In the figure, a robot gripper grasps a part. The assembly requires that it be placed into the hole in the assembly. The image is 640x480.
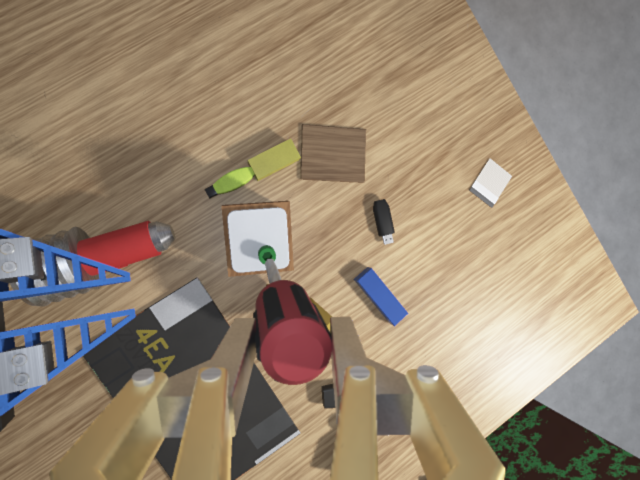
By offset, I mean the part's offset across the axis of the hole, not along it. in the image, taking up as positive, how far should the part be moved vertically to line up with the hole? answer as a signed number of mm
-1.9 mm
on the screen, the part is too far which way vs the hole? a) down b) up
b
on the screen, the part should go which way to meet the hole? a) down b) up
a
